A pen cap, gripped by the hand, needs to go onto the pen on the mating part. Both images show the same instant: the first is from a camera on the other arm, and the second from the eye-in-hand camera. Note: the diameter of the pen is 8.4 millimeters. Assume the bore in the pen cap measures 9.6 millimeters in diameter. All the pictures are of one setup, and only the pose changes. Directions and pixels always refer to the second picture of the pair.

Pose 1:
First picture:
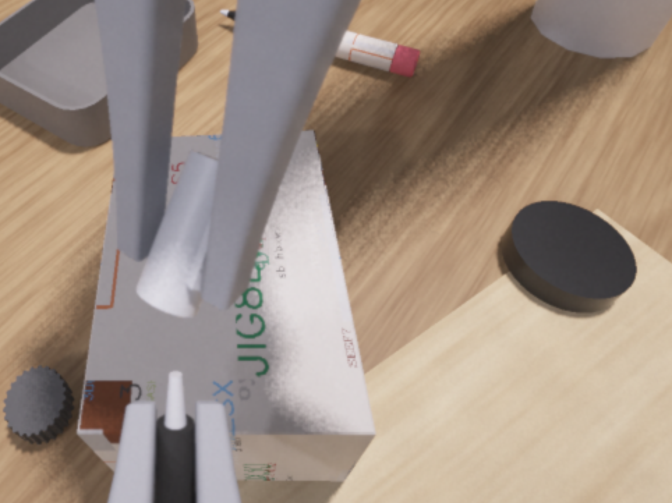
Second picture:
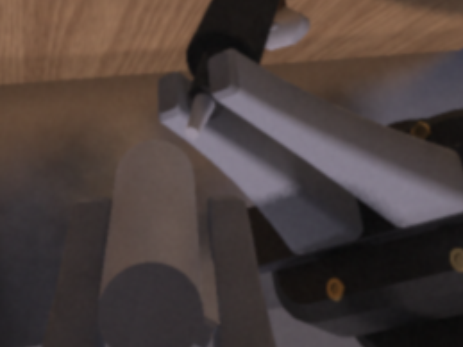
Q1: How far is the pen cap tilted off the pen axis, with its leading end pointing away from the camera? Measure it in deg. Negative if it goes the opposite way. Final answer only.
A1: 17

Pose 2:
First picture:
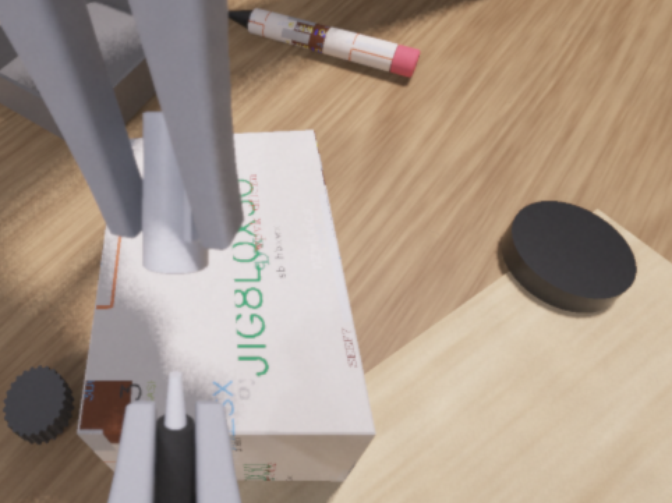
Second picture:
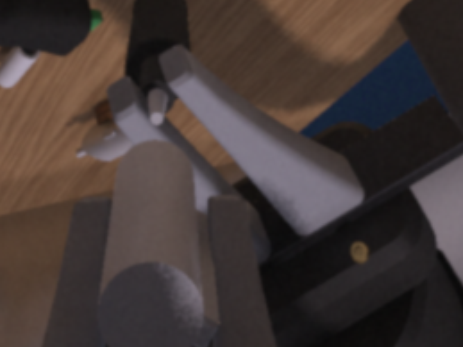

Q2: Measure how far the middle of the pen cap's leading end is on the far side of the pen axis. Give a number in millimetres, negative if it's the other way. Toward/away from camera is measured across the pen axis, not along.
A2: 0.0

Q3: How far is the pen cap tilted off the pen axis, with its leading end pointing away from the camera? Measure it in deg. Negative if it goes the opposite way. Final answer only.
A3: 0

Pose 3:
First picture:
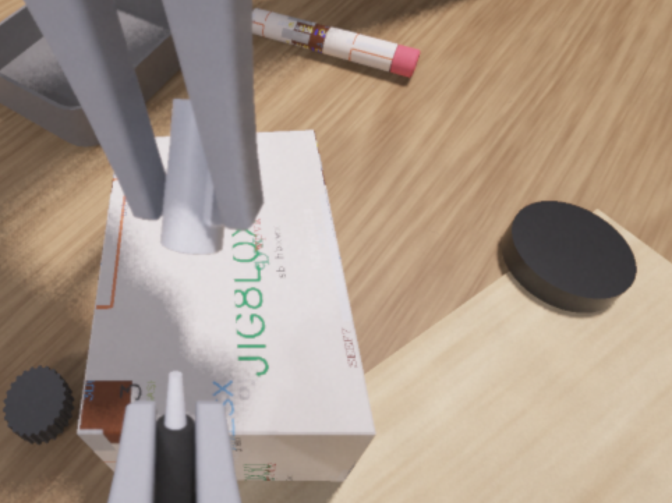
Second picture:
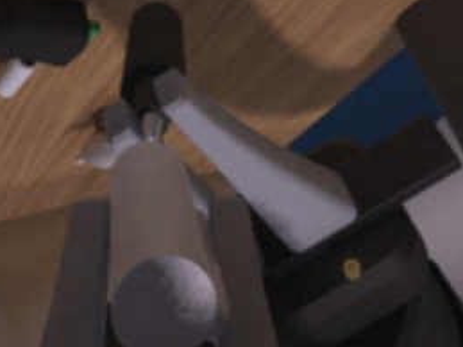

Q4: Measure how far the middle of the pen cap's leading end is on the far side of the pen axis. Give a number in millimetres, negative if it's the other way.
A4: -6.2

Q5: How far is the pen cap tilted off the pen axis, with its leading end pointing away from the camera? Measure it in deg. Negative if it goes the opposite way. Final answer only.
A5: 2

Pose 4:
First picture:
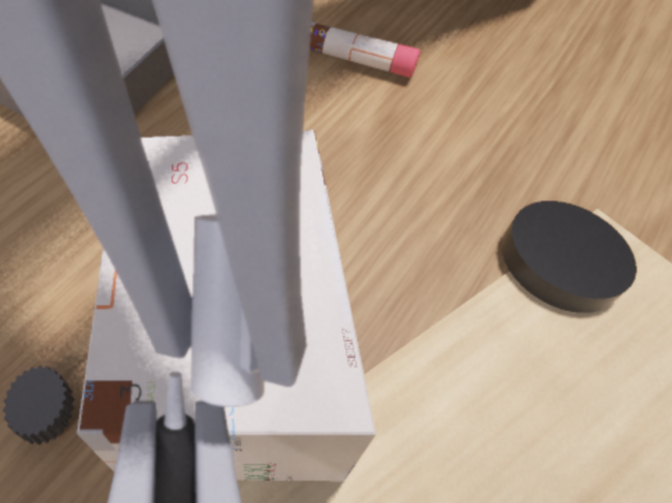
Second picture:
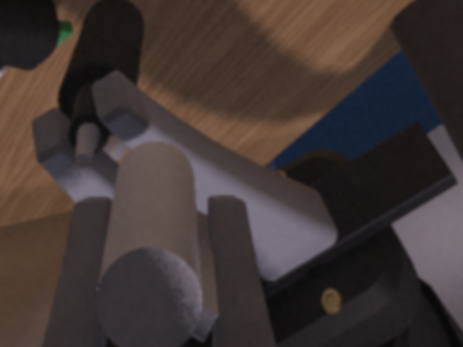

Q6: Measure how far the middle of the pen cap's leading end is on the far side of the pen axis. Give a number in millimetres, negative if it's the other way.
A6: 1.1

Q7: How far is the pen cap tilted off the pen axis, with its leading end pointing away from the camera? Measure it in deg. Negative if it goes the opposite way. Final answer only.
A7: 3

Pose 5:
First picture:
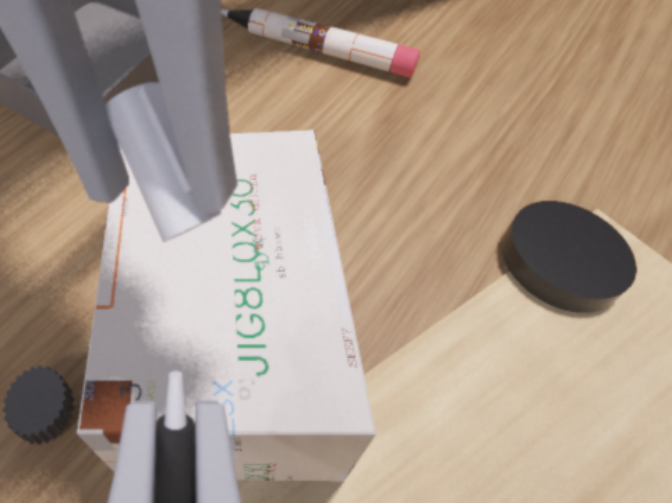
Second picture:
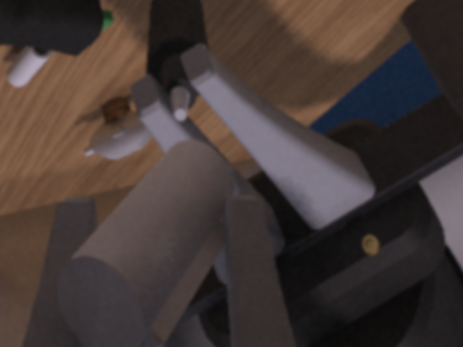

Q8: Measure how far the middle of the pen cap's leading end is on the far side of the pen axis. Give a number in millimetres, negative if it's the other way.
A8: -2.4

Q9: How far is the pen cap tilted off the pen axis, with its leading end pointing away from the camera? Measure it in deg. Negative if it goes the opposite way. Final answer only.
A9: -1
